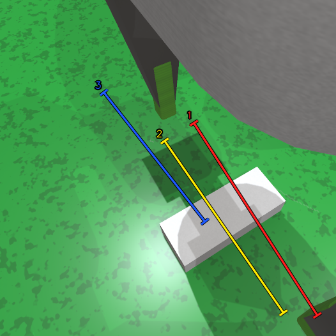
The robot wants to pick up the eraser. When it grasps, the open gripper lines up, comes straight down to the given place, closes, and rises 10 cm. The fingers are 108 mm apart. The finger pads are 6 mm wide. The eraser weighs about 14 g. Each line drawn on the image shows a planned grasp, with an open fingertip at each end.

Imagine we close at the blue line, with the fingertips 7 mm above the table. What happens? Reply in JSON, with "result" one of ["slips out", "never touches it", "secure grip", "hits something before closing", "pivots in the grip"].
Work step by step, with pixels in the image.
Open fingertips: (103, 92) and (204, 221)
Way in: a finger hits the eraser at (199, 224).
Answer: {"result": "hits something before closing"}
